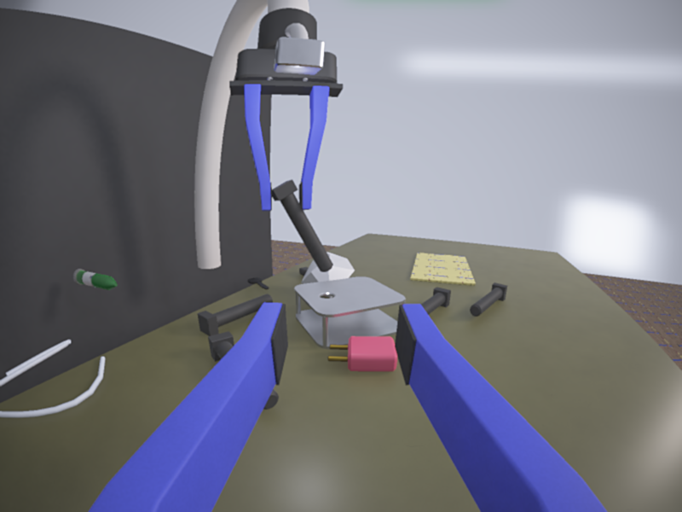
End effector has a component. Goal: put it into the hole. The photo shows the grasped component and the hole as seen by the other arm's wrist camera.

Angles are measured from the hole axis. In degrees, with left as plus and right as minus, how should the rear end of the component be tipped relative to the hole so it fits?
-27.7°

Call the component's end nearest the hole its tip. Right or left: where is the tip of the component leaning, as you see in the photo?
right

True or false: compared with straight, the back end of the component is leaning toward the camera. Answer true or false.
true

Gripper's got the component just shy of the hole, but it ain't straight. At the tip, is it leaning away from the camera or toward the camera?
Away
